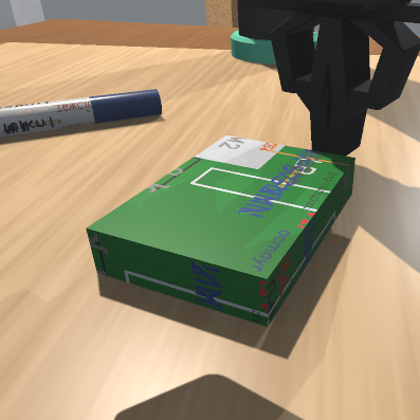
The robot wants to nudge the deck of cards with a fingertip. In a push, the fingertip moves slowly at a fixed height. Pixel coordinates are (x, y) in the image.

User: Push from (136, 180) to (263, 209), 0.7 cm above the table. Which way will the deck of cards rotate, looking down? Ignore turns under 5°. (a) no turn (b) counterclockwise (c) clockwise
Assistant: c
